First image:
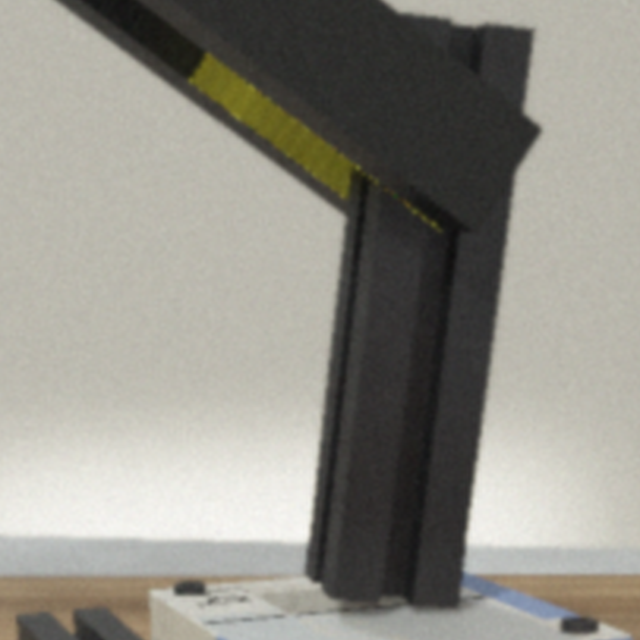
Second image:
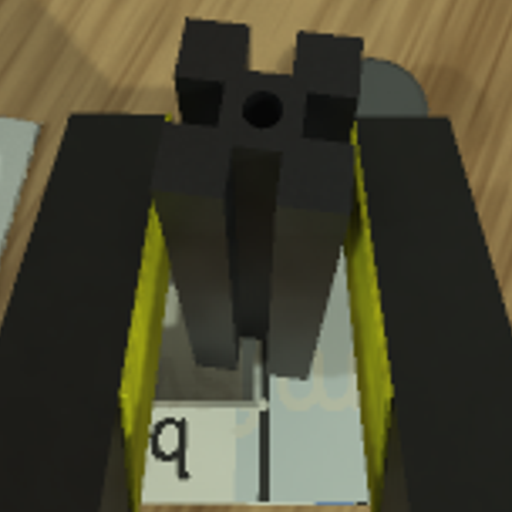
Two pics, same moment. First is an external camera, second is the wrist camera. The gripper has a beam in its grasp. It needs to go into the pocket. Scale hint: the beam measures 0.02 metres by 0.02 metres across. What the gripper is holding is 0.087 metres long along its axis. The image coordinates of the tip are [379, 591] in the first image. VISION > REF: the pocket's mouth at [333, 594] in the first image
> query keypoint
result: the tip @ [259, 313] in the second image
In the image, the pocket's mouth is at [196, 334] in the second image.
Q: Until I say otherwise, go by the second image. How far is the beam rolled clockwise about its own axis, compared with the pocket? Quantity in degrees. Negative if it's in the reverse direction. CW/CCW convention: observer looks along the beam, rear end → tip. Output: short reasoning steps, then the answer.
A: Across its tip, its midline runs from [205, 306] to [313, 321]
Matched to the pocket, that would run from [204, 313] to [313, 314]
So it's rolled about 7° clockwise
Answer: 7
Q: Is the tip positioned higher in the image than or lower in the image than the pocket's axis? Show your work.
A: Tip at [259, 313], pocket at [196, 334]
Gap along the axis ≈ 2.3 mm
Pushed straight in, it lands at [259, 315]
Its miss has a component of 19.2 px toward the top of the picture
Scale that way ≈ 5.86 px/mm
Offset = 19.2 / 5.86 = 3.3 mm
Answer: Higher
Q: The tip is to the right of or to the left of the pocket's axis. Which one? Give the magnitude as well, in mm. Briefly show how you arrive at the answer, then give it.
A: Tip at [259, 313], pocket at [196, 334]
Gap along the axis ≈ 2.3 mm
Pushed straight in, it lands at [259, 315]
Its miss has a component of 62.9 px right
Scale that way ≈ 5.4 px/mm
Offset = 62.9 / 5.4 = 11.6 mm
Answer: Right, 11.6 mm
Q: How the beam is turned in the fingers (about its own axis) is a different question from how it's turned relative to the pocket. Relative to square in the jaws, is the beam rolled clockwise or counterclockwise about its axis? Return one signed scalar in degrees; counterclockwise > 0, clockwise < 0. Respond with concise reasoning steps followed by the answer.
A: Across its tip, its midline runs from [205, 306] to [313, 321]
Square in the fingers, that would run from [204, 313] to [313, 314]
So it's rolled about 7° clockwise
Answer: -7
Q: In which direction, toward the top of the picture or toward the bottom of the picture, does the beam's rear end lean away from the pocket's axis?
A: Up
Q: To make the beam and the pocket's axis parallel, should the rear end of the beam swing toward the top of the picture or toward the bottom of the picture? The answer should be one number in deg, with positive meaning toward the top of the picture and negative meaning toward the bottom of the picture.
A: -8
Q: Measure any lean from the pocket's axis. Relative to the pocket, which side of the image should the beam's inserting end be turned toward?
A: Right
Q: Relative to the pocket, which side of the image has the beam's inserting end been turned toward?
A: Left
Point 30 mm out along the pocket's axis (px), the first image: [329, 412]
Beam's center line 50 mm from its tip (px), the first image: [418, 274]
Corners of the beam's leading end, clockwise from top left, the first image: [303, 574], [422, 583], [458, 609], [332, 600]
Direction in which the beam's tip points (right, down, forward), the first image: [-0.10, 0.98, 0.17]
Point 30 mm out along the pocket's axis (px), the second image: [177, 318]
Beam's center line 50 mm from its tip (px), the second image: [260, 224]
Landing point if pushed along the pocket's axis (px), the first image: [379, 605]
